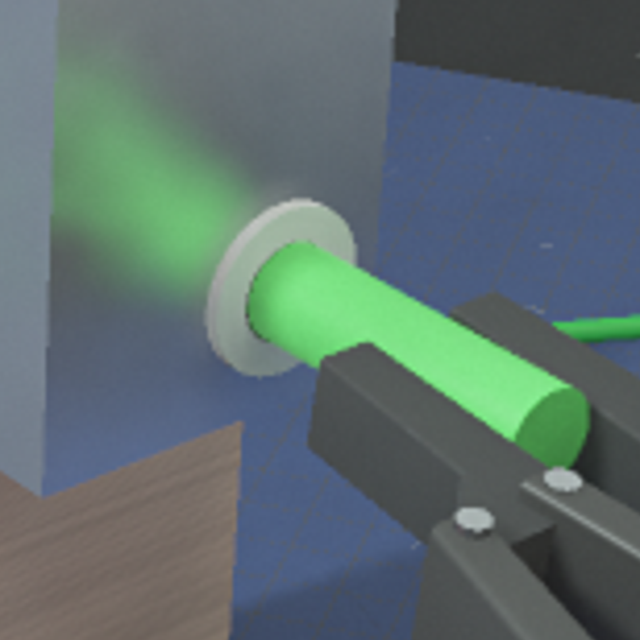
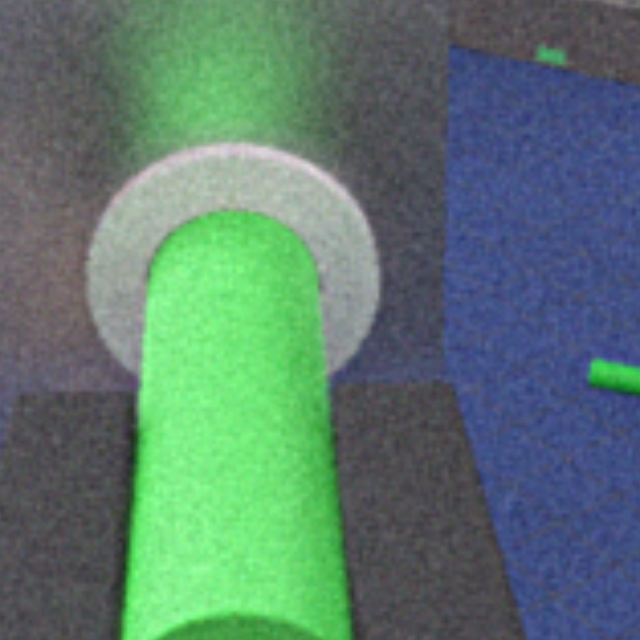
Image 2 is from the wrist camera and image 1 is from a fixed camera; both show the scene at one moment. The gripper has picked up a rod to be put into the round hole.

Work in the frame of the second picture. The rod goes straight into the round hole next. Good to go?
Yes. It's lined up and straight, so guide it straight in.
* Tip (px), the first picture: [288, 290]
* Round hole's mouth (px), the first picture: [287, 291]
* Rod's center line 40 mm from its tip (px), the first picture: [498, 410]
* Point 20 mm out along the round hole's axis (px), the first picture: [389, 350]
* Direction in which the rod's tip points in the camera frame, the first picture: [-0.70, -0.39, 0.60]
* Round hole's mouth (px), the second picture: [232, 286]
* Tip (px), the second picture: [233, 285]
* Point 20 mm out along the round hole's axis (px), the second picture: [234, 423]
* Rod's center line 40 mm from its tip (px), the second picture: [237, 603]
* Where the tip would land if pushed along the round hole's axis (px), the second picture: [233, 284]
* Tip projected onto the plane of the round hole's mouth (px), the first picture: [287, 290]
